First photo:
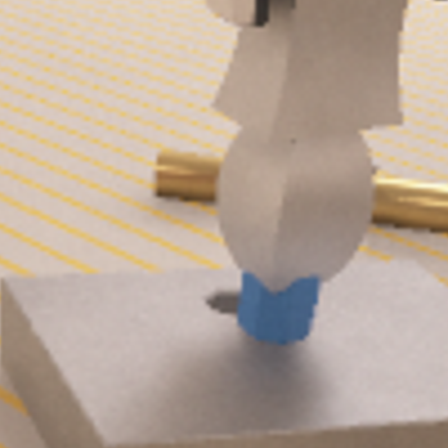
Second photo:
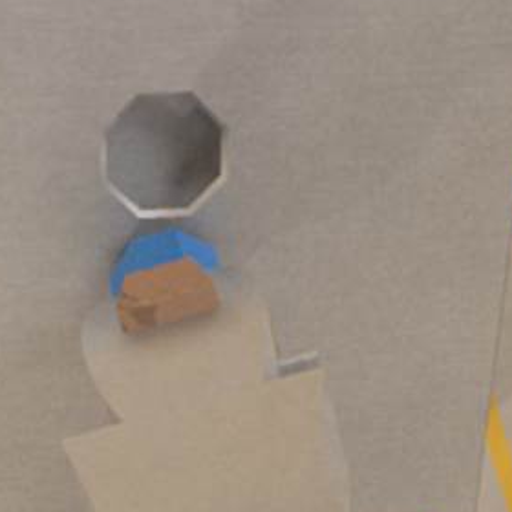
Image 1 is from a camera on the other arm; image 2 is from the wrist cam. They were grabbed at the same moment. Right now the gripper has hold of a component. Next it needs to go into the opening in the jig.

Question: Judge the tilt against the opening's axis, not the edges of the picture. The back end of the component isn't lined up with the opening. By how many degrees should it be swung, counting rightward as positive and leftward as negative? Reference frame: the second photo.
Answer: +2°

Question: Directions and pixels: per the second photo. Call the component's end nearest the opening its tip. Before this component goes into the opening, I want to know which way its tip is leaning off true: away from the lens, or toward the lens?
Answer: Toward the lens

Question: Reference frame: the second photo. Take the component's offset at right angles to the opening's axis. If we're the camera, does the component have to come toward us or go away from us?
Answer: toward us

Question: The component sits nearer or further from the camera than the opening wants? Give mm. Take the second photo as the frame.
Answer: Further, 12.3 mm.
